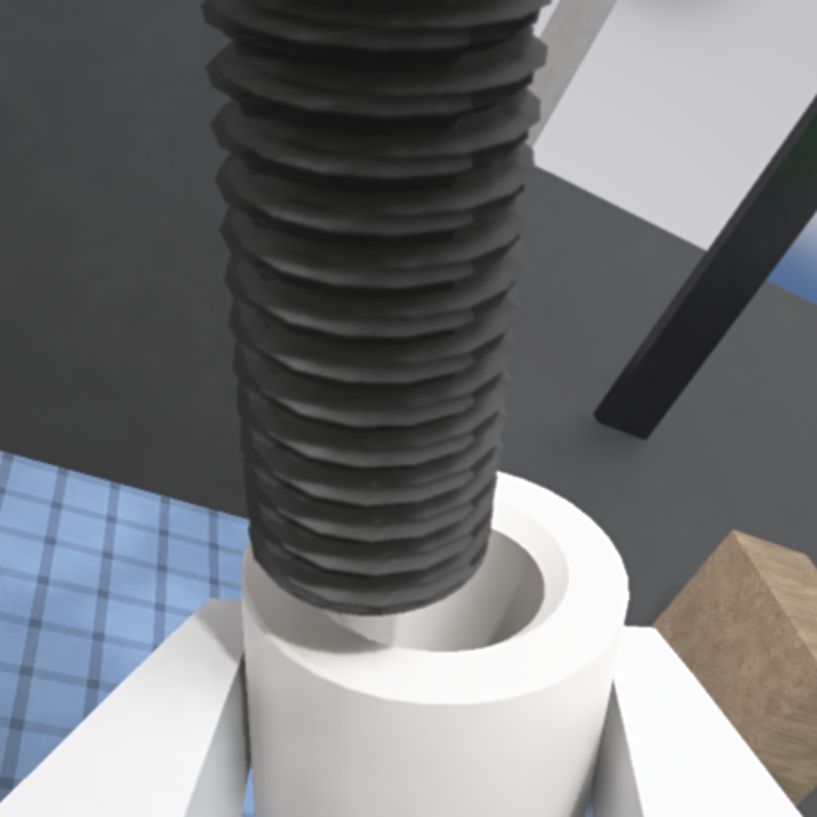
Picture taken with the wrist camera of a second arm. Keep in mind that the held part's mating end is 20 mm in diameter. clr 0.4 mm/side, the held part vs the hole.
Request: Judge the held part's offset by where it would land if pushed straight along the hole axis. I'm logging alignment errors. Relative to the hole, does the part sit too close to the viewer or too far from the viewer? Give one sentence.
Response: It sits too close to the viewer.
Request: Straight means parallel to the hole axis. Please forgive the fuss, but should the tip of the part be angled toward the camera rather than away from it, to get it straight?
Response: Yes
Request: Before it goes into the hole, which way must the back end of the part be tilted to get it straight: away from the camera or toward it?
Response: The back end must be tilted 7° away from the camera.
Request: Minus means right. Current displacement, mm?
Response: 5.6 mm
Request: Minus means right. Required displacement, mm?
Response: -5.6 mm
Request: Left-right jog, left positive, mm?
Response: -5.6 mm
